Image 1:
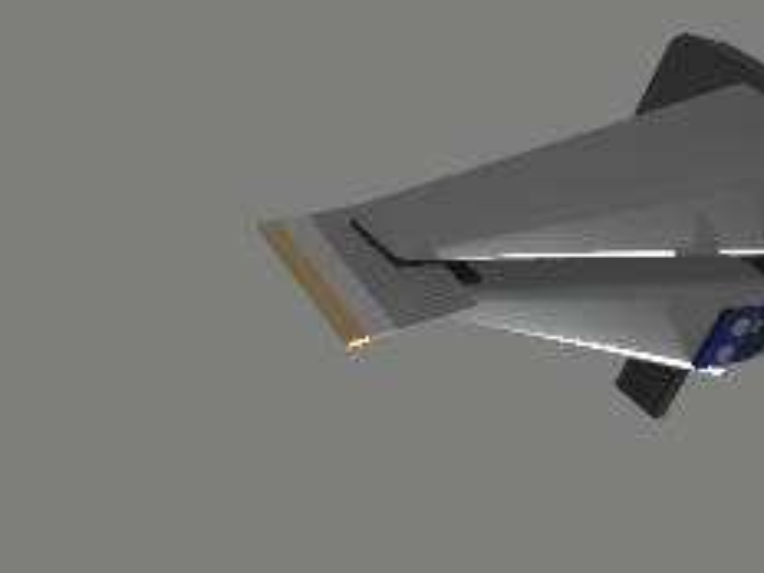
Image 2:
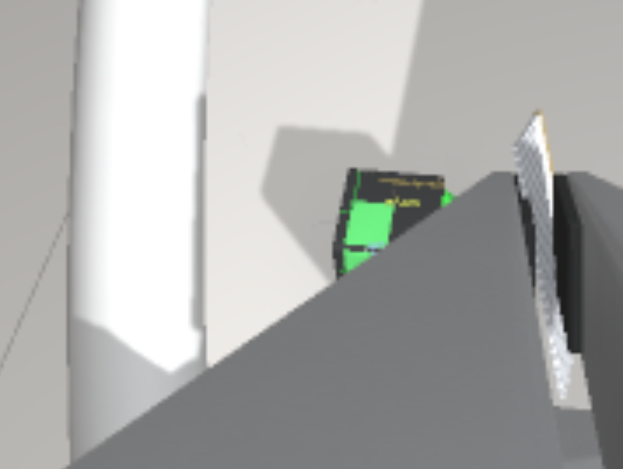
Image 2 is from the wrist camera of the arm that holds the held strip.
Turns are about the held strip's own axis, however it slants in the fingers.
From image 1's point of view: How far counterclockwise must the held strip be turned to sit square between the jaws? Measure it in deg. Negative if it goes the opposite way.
11

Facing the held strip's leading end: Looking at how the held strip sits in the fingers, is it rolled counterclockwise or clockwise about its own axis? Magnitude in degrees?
11 degrees clockwise

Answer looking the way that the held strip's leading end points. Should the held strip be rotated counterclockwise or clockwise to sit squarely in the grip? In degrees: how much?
11 degrees clockwise
